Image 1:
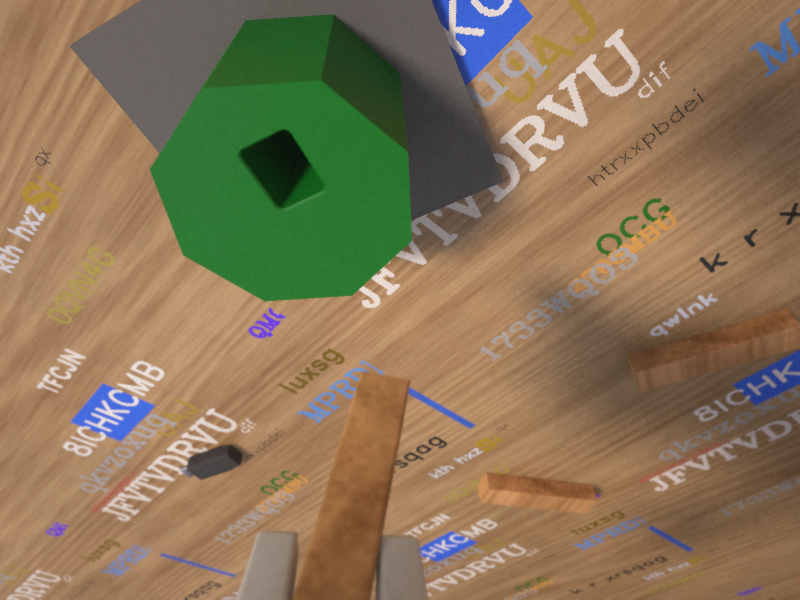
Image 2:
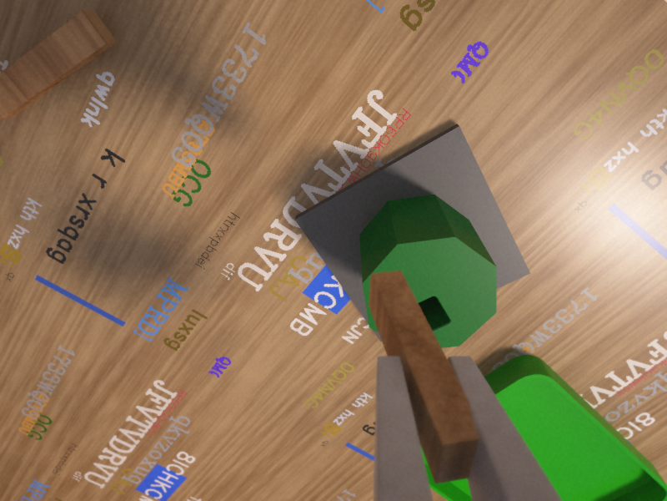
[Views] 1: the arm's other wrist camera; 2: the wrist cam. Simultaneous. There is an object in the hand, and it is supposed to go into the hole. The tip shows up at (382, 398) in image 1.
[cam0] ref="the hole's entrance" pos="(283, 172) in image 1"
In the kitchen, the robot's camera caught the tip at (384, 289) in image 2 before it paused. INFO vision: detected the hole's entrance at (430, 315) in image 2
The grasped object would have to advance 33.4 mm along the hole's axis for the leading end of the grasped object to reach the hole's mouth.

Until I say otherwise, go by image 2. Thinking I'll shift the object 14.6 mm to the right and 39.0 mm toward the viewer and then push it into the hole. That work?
No. That move goes the wrong way. Swing the object's rear end 10° to the left and 7° toward the viewer, pivoting on its tip. Twist it 32° anticlockwise, as seen from its rear end. Move the object 14.6 mm to the right and 39.0 mm away from the viewer. Then guide it straight in.
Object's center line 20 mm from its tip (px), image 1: (364, 476)
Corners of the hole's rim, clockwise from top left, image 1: (237, 153), (286, 128), (326, 190), (280, 211)
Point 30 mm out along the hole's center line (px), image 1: (262, 255)
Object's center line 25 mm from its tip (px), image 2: (407, 340)
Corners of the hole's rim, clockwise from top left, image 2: (409, 307), (435, 295), (451, 322), (425, 333)
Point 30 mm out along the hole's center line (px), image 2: (443, 362)
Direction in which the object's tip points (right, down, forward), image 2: [-0.17, -0.52, 0.84]
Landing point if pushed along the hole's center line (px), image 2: (378, 244)
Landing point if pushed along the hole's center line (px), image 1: (381, 297)
